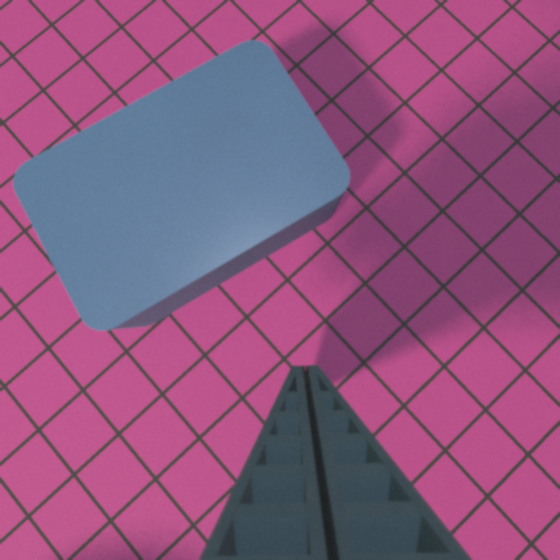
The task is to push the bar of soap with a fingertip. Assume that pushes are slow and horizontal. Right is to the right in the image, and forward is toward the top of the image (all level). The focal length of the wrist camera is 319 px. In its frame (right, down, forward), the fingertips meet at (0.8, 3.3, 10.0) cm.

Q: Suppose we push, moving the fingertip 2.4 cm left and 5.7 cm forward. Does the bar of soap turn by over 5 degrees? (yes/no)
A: yes

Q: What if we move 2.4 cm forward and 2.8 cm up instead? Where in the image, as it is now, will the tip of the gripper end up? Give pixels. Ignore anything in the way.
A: (312, 309)
